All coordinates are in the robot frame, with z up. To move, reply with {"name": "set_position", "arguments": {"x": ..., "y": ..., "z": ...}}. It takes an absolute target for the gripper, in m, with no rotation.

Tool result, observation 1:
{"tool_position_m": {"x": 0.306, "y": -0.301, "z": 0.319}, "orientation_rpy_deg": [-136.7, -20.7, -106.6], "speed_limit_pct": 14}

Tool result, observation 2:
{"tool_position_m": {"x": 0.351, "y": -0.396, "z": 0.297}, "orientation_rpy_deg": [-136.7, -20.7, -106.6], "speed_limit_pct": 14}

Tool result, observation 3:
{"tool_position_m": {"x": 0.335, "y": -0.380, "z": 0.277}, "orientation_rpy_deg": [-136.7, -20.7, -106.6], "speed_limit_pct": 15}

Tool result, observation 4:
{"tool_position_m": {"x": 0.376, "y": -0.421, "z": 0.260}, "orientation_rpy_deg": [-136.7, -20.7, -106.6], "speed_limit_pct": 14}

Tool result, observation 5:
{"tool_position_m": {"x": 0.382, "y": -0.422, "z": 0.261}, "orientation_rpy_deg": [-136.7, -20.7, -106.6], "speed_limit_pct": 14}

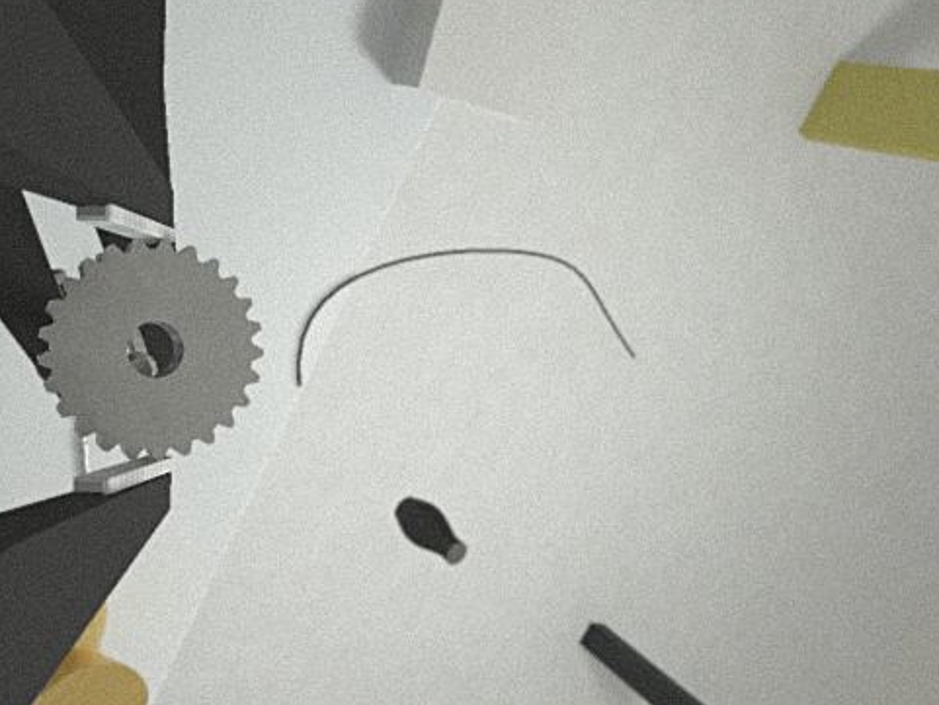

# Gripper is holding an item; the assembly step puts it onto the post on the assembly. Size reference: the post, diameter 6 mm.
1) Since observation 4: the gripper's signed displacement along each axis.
{"x": 0.006, "y": -0.001, "z": 0.001}
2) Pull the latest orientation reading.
[-136.7, -20.7, -106.6]
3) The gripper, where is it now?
{"x": 0.382, "y": -0.422, "z": 0.261}
